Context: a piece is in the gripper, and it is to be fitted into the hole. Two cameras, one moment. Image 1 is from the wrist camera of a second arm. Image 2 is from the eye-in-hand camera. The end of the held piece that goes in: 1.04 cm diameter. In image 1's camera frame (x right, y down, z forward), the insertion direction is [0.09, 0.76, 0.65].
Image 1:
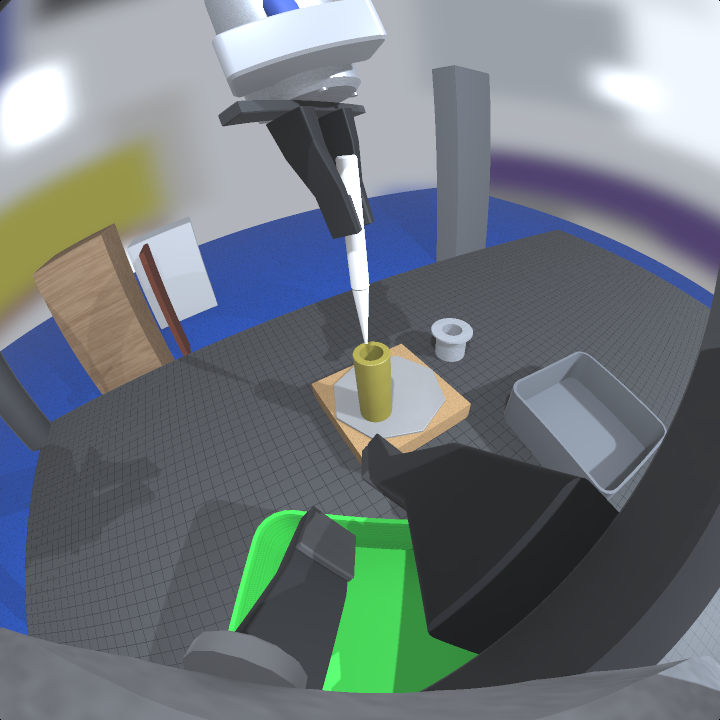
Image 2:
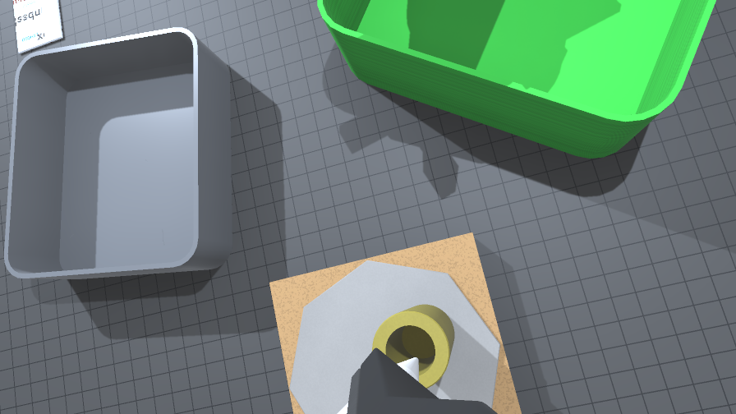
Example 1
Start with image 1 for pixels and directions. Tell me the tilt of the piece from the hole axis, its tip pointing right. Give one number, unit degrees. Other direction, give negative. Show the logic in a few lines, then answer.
Tip at [366, 343]
50 mm back along its center line: [359, 277]
If it were straight, that would be at [359, 277]
The difference has a component of 0.2 px left
At about 1.68 px/mm, that's 0.2 / 1.68 = 0.1 mm
Its back end leans asin(0.1 / 50) = 0° that way
Final answer: 0

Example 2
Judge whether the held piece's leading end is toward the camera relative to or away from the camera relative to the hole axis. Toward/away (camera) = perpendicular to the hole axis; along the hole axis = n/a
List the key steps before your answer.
Tip at [366, 343], hole at [371, 352]
Gap along the axis ≈ 7.9 mm
Pushed straight in, it lands at [367, 352]
Its miss has a component of 1.1 px away from the camera
Scale that way ≈ 0.9 px/mm
Offset = 1.1 / 0.9 = 1.2 mm
Final answer: away

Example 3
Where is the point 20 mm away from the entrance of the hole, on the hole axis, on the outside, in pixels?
[369, 329]

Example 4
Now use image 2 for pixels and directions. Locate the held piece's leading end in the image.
[415, 360]

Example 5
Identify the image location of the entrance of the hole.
[410, 350]

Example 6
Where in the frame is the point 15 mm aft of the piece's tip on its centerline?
[410, 368]

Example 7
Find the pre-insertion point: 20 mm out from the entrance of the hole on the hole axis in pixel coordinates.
[402, 359]

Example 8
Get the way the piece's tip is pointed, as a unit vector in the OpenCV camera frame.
[0.19, 0.15, 0.97]

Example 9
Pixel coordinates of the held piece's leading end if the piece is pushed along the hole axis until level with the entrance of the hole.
[417, 357]
